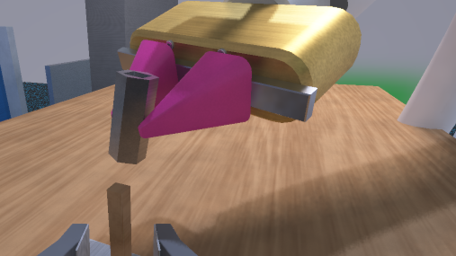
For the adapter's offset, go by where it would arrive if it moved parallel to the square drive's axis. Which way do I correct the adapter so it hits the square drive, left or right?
left
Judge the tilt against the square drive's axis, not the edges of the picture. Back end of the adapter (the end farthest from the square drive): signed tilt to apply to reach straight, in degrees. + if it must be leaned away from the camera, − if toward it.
4°
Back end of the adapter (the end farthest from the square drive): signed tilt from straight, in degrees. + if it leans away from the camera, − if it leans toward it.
-4°
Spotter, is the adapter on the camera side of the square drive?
No
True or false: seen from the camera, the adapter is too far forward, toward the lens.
False
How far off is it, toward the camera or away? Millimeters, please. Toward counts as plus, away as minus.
-5 mm
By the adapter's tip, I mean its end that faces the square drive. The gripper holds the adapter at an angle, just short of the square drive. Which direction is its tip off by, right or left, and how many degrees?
Left, 8 degrees
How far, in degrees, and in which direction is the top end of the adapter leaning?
8° to the right
